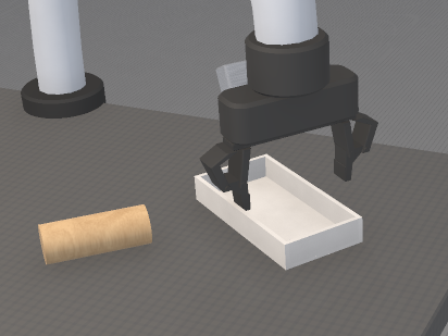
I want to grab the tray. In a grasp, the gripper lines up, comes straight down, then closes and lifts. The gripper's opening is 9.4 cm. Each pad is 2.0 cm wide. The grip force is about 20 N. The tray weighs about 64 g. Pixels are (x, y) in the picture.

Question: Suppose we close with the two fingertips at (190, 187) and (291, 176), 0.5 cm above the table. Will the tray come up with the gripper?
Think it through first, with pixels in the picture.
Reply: Way in: clear.
The fingers overlap it by 1.8 cm from their tips.
They meet a corner or a slope.
That's too steep for friction to hold.
Answer: No.
